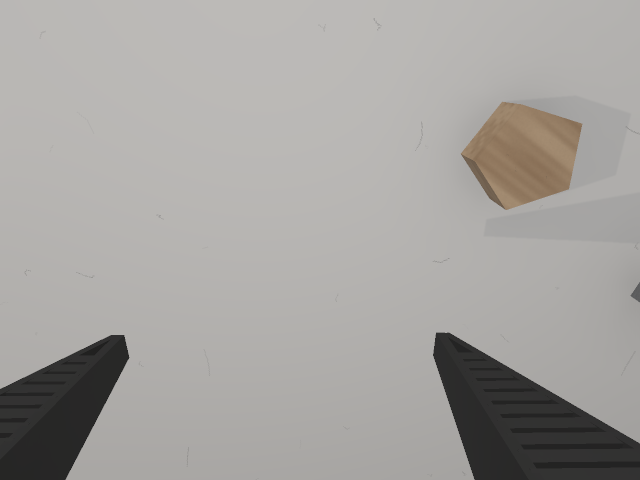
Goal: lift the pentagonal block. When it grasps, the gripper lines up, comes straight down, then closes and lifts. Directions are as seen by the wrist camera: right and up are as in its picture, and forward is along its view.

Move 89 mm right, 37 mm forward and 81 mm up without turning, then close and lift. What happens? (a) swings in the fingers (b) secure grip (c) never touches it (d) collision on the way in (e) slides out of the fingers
e

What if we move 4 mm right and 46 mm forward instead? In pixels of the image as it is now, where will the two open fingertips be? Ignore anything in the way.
(193, 315) and (410, 313)

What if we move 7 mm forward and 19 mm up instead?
(138, 276) and (427, 274)

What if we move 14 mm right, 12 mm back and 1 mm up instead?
(161, 356) and (506, 353)

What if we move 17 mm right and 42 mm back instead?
(107, 410) and (598, 406)
